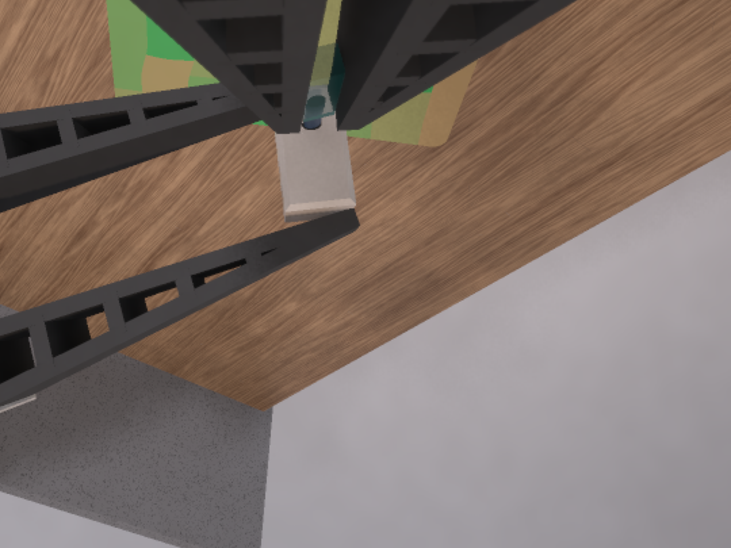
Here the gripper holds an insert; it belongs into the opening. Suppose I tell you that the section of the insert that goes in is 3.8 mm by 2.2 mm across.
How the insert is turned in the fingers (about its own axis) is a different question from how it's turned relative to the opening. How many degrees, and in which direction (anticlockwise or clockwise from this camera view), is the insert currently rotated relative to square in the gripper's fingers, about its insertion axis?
11°, anticlockwise
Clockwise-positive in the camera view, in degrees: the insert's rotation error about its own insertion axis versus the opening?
-8°
